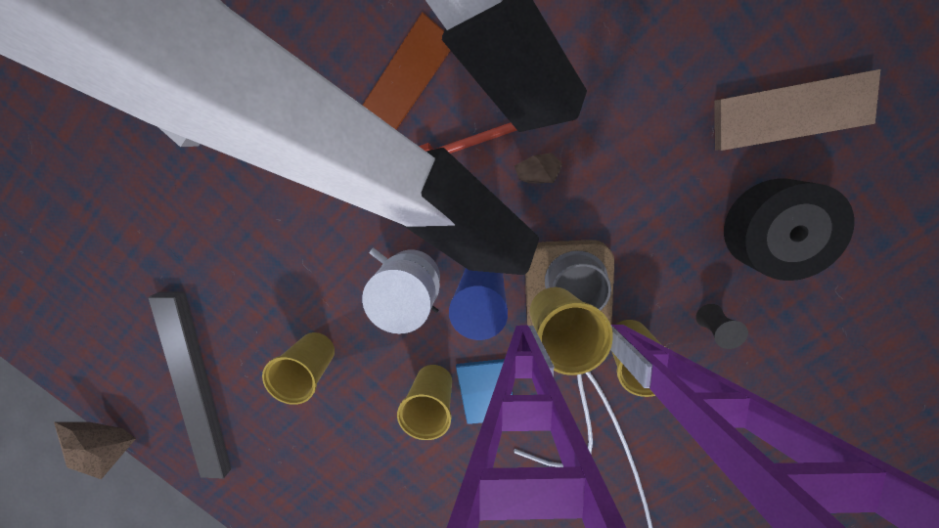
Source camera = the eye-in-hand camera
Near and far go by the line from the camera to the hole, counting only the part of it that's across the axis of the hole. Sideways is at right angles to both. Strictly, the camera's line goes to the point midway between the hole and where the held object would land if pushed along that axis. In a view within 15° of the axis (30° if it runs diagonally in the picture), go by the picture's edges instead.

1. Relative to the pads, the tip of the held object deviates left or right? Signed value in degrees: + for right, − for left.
0
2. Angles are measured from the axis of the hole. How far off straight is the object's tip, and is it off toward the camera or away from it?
3°, away from the camera
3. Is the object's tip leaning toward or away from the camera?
It's leaning away from the camera.
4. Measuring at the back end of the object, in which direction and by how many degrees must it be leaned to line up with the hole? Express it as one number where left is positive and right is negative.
+8°
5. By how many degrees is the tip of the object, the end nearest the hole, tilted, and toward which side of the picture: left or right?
8° to the left
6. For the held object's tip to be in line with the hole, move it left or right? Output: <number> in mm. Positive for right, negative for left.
+15.9
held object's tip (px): (553, 310)
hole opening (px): (581, 291)
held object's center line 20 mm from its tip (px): (564, 325)
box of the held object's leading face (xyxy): [529, 287, 577, 332]
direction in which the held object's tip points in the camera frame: [-0.03, -0.21, 0.98]
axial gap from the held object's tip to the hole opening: 13.4 mm
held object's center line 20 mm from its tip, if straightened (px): (559, 329)
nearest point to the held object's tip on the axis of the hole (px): (586, 301)
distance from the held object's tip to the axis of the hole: 15.9 mm
